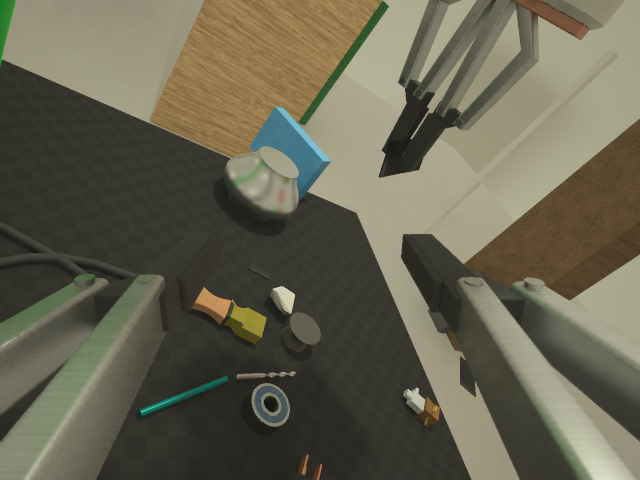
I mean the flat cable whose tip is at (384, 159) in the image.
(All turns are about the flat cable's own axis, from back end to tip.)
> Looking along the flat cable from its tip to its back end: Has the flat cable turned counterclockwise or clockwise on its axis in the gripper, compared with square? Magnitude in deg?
15.3° counterclockwise
